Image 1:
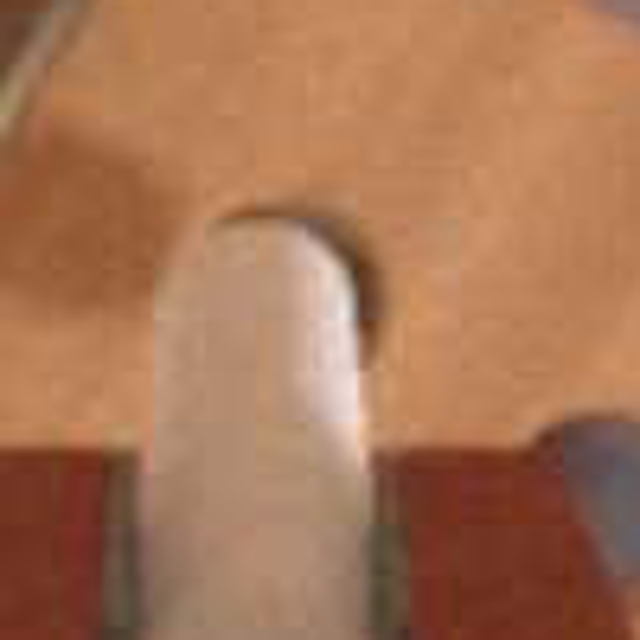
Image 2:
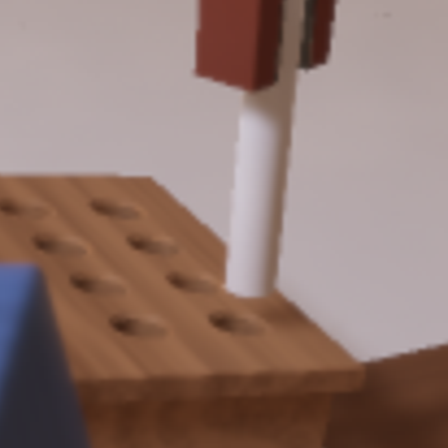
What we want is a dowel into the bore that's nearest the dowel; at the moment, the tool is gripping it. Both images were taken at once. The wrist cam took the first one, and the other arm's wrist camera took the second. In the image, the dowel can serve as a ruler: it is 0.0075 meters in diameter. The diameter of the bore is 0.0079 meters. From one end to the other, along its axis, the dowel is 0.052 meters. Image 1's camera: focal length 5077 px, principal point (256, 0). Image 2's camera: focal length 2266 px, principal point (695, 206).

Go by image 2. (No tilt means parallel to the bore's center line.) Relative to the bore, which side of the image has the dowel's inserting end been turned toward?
Right

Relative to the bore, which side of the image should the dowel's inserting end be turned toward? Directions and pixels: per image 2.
Left

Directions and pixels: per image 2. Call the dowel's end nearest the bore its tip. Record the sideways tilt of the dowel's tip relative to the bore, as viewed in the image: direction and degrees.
Right, 4.9°

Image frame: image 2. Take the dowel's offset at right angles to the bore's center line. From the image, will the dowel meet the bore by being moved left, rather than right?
Yes

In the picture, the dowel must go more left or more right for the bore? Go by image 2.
More left

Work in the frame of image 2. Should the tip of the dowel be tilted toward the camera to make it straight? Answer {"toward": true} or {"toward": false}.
{"toward": true}

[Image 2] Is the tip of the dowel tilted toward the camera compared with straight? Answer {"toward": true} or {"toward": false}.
{"toward": false}
